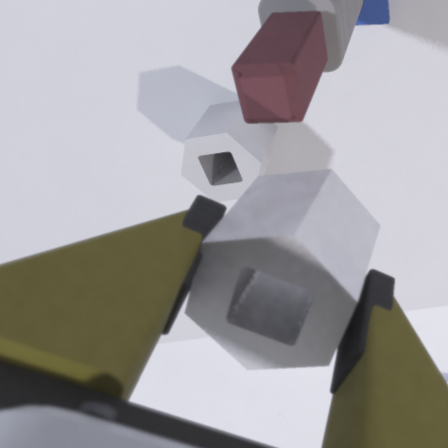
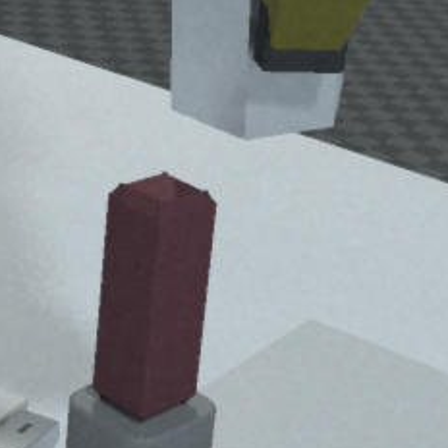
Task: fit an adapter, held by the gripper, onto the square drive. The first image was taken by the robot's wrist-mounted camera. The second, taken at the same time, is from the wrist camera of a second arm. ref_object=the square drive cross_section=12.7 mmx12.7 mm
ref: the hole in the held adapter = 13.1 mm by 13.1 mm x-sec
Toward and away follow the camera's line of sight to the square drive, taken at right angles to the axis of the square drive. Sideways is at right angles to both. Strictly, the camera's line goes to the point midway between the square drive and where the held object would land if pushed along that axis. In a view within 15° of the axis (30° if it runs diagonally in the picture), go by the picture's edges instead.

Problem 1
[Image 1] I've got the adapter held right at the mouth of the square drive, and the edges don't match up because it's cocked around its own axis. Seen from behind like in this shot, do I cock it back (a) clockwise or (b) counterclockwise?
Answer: b
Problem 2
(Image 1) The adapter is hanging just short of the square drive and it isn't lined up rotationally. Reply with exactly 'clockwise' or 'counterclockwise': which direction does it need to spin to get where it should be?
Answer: counterclockwise
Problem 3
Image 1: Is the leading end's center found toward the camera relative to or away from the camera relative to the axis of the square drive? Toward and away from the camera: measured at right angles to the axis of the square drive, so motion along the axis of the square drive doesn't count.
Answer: away
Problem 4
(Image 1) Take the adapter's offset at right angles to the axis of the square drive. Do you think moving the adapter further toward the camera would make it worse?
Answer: No
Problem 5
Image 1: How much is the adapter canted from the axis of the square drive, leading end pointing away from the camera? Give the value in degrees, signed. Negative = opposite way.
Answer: 6
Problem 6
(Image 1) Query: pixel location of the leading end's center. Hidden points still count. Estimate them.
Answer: x=309, y=230
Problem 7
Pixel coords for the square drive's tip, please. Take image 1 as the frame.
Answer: x=266, y=98
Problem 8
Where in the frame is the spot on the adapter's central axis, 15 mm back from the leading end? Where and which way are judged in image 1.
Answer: x=291, y=265
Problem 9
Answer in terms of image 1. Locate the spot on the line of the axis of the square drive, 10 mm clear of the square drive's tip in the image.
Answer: x=253, y=120
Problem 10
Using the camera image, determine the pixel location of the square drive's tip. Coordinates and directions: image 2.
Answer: x=164, y=187
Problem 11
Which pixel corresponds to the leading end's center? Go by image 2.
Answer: x=258, y=97
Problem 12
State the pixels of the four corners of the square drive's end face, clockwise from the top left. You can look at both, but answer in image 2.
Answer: x=116, y=183, x=165, y=169, x=211, y=191, x=162, y=205
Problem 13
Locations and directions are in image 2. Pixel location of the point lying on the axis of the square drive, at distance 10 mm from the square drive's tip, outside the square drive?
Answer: x=169, y=127
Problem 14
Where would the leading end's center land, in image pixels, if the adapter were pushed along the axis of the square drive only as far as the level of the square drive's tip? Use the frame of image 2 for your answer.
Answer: x=253, y=143
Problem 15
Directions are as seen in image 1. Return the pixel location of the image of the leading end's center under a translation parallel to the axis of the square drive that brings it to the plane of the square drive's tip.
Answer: x=315, y=209
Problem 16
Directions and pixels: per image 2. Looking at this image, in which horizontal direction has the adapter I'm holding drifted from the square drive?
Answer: To the right.
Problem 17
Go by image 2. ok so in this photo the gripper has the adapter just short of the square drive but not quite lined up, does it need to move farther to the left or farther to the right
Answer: farther to the left
